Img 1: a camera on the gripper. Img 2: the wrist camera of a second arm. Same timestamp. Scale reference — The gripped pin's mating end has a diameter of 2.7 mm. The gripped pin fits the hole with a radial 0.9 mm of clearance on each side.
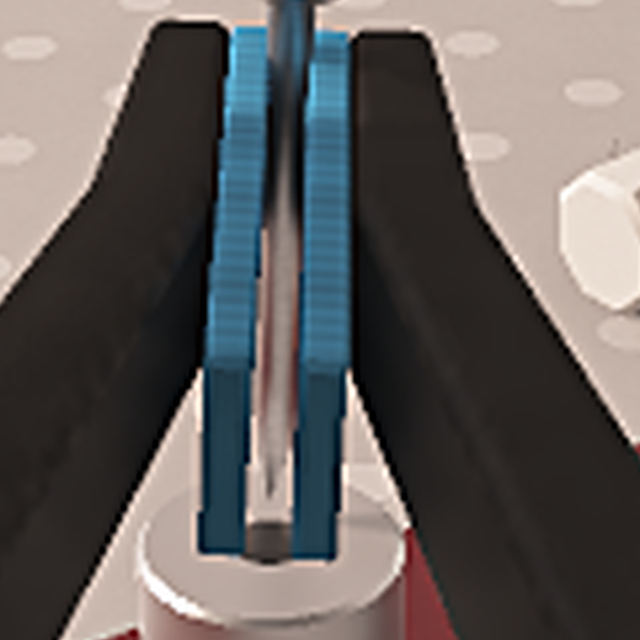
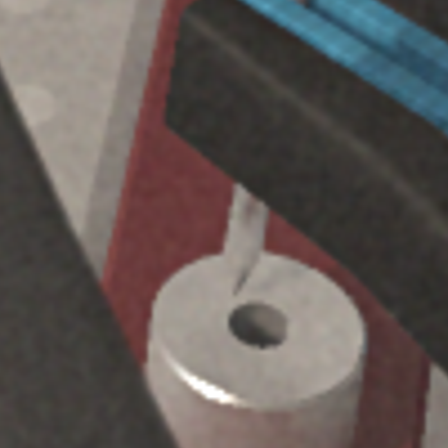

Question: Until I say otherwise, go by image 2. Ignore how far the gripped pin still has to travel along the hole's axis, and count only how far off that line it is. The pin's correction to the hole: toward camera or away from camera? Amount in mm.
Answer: Toward camera, 1.3 mm.

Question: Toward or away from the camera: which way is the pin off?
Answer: Away from the camera
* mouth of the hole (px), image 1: [270, 542]
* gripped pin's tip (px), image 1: [269, 496]
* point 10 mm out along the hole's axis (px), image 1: [265, 394]
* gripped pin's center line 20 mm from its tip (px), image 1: [283, 197]
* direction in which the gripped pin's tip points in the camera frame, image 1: [-0.02, 0.91, 0.42]
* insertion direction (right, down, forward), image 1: [0.04, 0.91, 0.40]
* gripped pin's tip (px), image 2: [234, 293]
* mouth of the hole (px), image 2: [259, 325]
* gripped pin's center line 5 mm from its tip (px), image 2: [244, 243]
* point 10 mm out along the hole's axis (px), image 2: [272, 228]
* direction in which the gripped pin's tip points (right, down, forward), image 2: [-0.02, 0.83, 0.55]
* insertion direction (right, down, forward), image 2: [0.03, 0.81, 0.58]
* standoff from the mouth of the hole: 1.5 mm
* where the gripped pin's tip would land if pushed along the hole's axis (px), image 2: [232, 307]
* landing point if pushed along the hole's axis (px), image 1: [270, 517]

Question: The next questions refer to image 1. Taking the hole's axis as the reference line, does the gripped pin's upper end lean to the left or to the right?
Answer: right

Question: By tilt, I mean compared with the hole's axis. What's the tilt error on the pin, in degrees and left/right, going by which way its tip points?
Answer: 3.5° left

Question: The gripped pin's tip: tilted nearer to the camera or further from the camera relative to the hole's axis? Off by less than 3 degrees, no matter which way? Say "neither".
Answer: neither

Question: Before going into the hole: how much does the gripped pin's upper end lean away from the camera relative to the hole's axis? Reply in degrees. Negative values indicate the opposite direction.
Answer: -0.7
